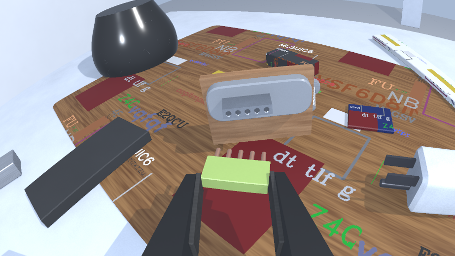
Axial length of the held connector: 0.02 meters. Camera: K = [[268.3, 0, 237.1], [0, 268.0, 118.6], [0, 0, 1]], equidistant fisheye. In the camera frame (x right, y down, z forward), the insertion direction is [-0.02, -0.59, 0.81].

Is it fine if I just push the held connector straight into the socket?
No. Swing the held connector's rear end 9.5° to the right, pivoting on its leading end. Roll it 6.0° anticlockwise, as seen from its rear end. Shift the held connector 4 mm to the right and 1 mm nearer to the camera. Then slide it straight in.
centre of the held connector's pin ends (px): (241, 151)
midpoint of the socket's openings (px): (247, 111)
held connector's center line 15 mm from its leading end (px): (236, 176)
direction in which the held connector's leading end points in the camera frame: [0.15, -0.60, 0.79]
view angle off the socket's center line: 34.8°
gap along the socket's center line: 29 mm
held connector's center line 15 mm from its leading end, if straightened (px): (242, 176)
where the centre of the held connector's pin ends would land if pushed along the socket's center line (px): (239, 113)
